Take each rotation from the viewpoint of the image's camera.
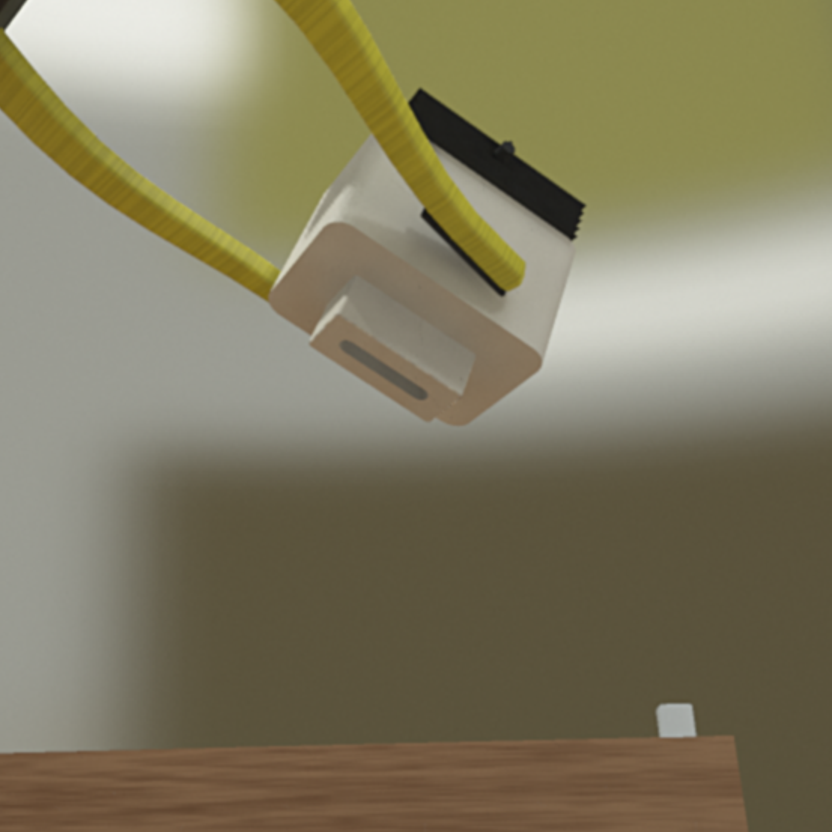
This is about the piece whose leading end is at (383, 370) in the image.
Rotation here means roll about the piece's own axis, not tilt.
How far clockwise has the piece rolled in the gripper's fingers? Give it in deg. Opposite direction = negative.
-12

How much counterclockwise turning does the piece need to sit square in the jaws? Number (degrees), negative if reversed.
-12
